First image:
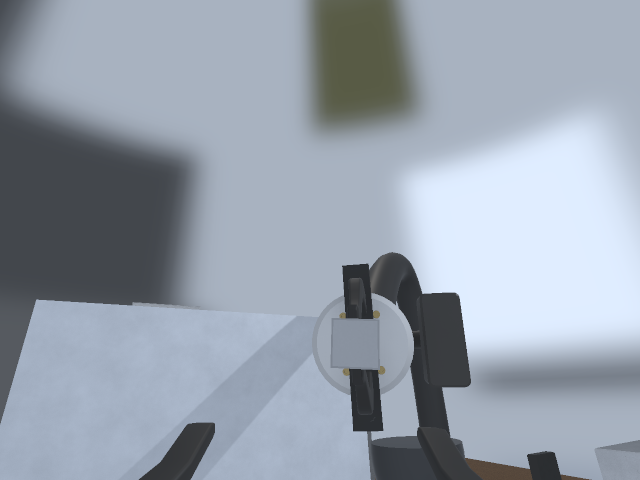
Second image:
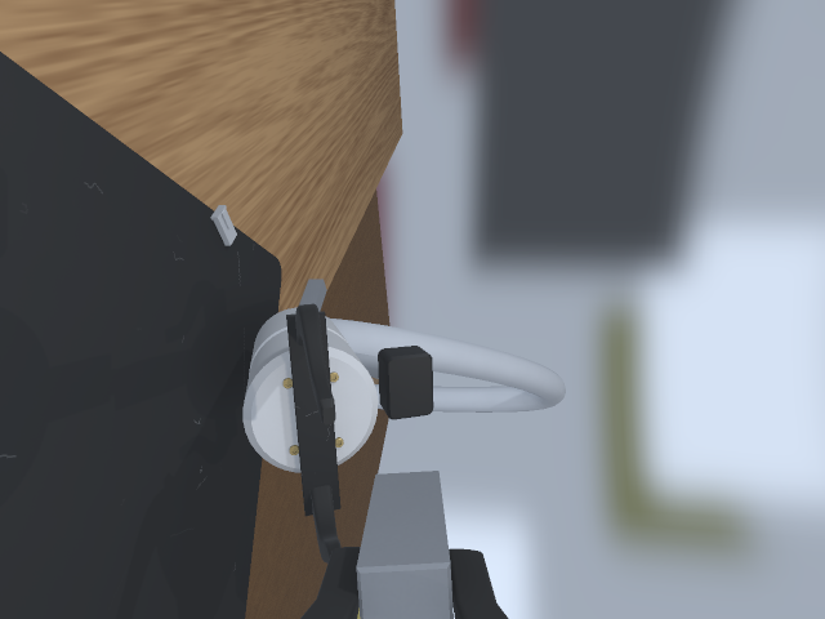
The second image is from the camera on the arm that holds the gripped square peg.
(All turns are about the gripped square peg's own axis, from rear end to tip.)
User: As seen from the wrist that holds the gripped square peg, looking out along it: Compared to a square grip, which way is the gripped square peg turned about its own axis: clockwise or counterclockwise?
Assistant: Counterclockwise
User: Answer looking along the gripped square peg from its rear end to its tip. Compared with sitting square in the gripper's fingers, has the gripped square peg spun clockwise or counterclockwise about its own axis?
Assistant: Counterclockwise
